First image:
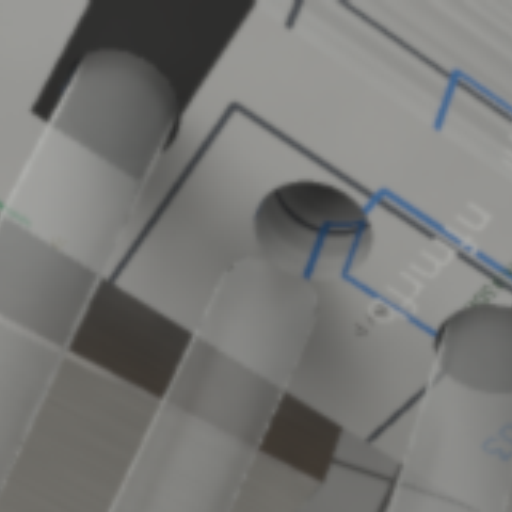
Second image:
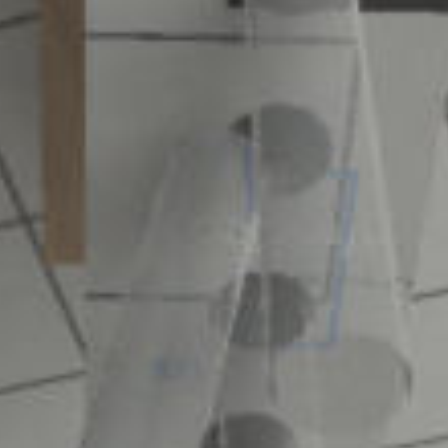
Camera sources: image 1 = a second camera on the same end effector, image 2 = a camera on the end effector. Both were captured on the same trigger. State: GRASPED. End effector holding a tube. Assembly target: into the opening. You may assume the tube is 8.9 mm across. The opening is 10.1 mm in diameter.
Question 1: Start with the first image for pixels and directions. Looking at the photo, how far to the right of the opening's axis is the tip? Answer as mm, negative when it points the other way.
-1.4

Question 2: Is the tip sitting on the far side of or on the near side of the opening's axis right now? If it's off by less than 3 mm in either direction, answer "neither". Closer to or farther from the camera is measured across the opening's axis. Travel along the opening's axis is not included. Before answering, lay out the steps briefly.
The first image: tip at (272, 290), opening at (312, 232)
The second image: tip at (220, 167), opening at (277, 152)
Let g be the gap along the axis, d the offset away from the first image's camera, and s the offset to the right in the first image
s ≈ -1.4 mm
In the first image it looks 5.4 mm out along the axis: 0.67 g + 0.75 d + 0.01 s = 5.4
In the second image it looks -5.1 mm across the axis (right is positive): -0.99 d + 0.12 s = -5.1
Solving: g = 2.5 mm, d = 5.0 mm
Answer: far side

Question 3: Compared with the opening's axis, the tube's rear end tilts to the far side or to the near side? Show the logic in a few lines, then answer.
If it were straight, the tube would be seen about 44° from end-on
It's seen about 55° from end-on
Its rear end leans 55 - 44 = 11° to the far side, so its tip points to the near side
Answer: far side

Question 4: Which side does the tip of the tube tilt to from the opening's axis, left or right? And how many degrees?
3 degrees right
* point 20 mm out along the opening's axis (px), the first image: (246, 404)
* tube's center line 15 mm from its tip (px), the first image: (206, 432)
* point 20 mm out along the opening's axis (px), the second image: (288, 298)
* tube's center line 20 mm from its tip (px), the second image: (178, 313)
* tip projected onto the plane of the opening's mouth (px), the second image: (219, 150)
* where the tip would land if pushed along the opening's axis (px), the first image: (280, 269)

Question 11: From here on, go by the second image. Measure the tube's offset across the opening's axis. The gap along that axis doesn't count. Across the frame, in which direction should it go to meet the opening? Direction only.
right
